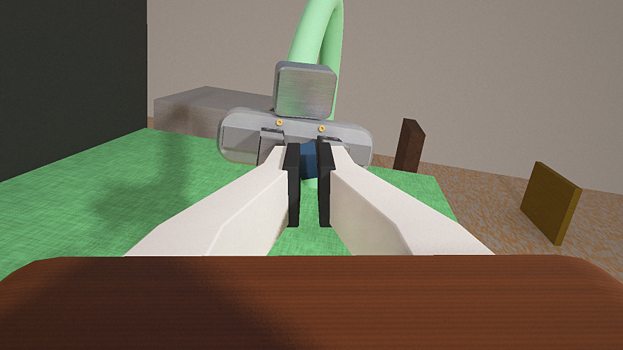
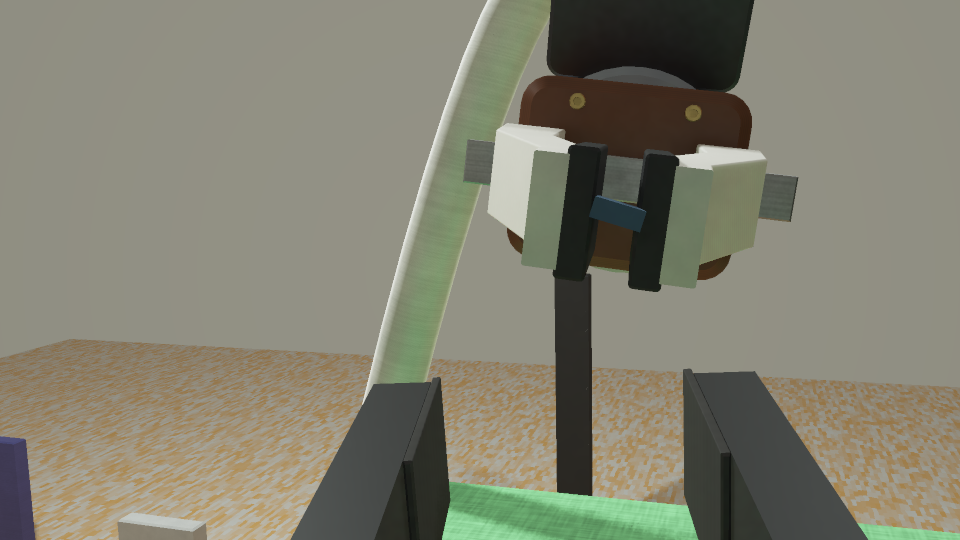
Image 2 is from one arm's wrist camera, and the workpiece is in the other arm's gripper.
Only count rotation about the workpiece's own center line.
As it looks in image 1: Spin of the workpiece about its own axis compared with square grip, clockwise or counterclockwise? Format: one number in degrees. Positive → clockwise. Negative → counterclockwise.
-10

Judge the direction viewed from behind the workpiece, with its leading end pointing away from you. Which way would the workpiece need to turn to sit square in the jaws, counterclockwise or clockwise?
Clockwise

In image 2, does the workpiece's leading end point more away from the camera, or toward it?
Toward

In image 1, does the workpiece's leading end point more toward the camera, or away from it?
Away

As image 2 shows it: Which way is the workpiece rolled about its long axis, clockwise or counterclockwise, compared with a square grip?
Clockwise

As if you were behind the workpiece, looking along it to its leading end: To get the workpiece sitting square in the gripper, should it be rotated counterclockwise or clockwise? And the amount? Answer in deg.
Clockwise, 10 degrees
